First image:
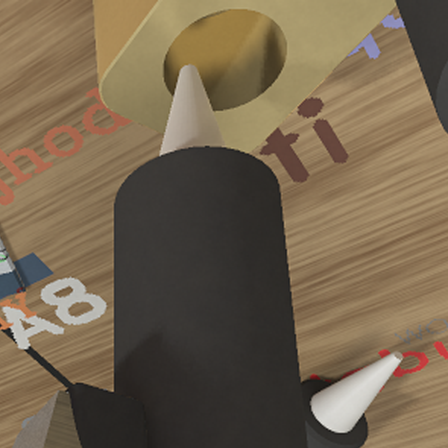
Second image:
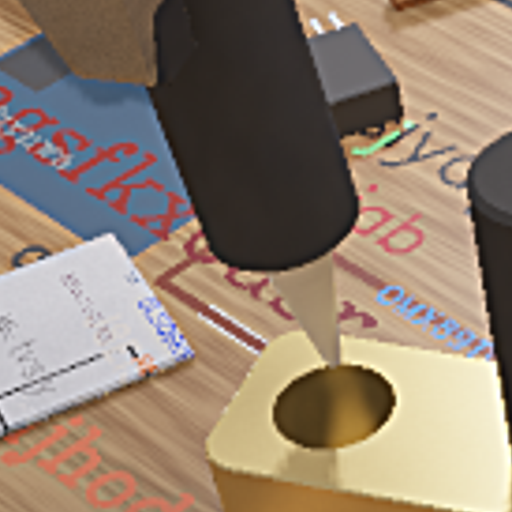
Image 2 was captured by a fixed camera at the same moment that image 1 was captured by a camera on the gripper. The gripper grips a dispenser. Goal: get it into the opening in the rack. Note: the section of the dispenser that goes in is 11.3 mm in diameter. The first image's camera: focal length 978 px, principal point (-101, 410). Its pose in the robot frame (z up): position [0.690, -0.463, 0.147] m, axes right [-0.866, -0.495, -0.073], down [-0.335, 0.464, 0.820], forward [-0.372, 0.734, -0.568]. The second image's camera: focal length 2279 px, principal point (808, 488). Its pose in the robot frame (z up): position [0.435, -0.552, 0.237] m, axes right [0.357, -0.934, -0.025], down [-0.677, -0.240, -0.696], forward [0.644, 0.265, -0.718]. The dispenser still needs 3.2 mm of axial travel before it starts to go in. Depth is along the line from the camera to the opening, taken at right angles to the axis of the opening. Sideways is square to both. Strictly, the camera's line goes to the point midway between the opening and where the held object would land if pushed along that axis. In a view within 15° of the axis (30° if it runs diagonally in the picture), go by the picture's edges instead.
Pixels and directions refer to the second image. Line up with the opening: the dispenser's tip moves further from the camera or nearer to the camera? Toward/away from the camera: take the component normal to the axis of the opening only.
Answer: Nearer

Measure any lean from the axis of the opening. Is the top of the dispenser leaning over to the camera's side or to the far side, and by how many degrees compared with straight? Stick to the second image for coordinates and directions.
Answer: To the far side, 3 degrees.

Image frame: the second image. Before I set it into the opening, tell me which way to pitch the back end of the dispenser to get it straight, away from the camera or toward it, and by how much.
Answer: Toward the camera by 3°

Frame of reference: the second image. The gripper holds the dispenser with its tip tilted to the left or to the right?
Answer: The tip is tilted to the right.

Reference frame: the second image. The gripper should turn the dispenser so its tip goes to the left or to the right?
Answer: So the tip goes to the left.
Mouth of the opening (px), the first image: (224, 62)
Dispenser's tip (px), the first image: (188, 71)
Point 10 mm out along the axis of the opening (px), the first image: (232, 108)
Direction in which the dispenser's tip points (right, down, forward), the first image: [0.11, -0.87, 0.49]
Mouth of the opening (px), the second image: (334, 406)
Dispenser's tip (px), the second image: (334, 361)
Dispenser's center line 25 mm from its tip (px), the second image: (281, 214)
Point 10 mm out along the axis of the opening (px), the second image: (320, 350)
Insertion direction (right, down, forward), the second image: [0.03, 0.70, 0.72]
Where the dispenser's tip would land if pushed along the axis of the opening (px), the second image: (338, 378)
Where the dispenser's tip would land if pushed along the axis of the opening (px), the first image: (186, 57)
